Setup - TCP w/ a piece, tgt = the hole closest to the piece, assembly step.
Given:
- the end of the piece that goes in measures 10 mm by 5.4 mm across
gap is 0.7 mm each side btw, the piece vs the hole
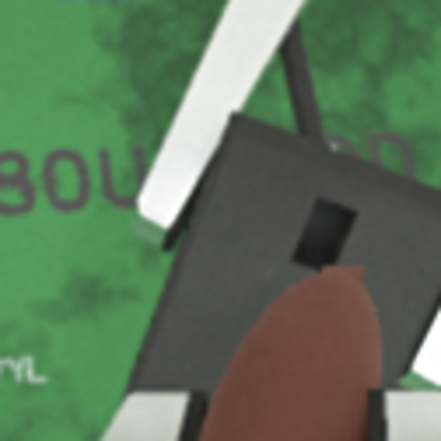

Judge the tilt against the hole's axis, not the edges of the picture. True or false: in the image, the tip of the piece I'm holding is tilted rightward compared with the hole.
True
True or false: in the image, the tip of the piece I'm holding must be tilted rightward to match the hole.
False
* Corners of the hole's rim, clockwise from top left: (317, 195), (359, 211), (330, 276), (290, 261)
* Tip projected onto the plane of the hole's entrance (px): (340, 239)
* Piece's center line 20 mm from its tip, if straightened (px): (350, 357)
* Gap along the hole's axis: 27.2 mm
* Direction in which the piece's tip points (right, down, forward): [0.22, -0.31, 0.92]
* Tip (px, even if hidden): (345, 300)
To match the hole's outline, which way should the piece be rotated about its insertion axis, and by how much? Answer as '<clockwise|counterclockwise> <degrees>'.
clockwise 23
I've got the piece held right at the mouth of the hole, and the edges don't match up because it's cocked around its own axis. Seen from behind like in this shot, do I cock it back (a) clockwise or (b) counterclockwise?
a
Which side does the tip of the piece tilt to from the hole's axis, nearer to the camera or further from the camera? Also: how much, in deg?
Further, 4 degrees
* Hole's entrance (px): (324, 236)
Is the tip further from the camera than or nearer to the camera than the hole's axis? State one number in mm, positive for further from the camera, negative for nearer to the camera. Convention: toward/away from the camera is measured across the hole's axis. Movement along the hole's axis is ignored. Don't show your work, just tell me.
0.6
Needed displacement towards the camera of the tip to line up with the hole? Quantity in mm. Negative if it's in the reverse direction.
0.6
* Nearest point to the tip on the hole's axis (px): (327, 297)
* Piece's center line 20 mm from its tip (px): (324, 347)
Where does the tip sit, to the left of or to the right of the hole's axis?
Right
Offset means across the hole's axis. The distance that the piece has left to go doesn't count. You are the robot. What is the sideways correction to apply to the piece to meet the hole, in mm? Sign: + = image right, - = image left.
-2.5 mm
